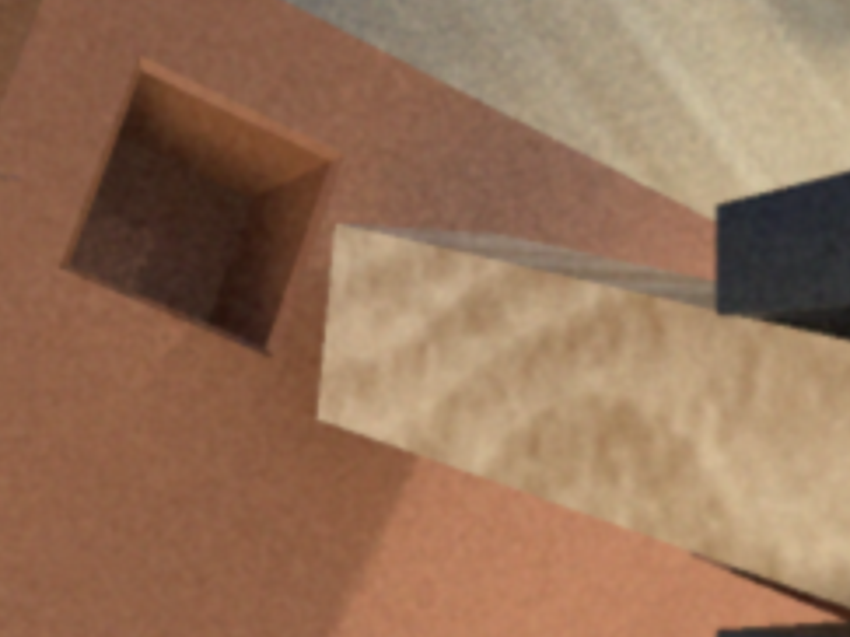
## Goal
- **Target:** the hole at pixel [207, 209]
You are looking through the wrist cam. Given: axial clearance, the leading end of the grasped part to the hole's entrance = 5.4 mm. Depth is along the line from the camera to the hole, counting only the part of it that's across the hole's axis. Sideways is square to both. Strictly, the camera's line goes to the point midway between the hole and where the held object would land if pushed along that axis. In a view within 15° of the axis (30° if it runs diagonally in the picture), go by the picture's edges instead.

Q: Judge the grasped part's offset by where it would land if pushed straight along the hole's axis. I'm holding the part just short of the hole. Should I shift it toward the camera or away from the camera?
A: I should shift it toward the camera.
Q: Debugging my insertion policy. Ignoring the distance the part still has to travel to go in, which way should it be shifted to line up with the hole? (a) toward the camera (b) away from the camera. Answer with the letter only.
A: a
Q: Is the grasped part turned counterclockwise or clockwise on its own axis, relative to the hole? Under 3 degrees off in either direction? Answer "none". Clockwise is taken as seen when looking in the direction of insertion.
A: Counterclockwise
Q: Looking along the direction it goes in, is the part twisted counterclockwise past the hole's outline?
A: Yes.
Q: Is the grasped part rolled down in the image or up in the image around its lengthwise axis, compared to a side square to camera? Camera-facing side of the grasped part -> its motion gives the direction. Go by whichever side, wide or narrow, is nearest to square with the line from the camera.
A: Down
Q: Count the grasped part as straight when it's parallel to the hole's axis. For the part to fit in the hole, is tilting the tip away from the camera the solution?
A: Yes
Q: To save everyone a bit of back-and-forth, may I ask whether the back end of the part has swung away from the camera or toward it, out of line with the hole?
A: Away
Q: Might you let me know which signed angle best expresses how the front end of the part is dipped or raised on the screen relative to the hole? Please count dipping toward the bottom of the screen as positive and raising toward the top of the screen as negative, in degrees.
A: -18°
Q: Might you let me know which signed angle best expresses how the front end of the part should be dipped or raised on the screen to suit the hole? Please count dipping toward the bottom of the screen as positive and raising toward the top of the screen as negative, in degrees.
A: +18°
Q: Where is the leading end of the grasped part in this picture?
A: [408, 324]
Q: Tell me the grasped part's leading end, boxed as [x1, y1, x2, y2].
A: [317, 223, 495, 418]
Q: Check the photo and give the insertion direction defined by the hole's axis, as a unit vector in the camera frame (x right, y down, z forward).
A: [-0.53, 0.06, 0.84]
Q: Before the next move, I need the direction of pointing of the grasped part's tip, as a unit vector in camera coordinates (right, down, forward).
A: [-0.67, -0.21, 0.72]
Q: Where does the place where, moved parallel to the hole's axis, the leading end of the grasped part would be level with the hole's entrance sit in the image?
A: [369, 334]
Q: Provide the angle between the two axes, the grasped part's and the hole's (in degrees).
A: 19
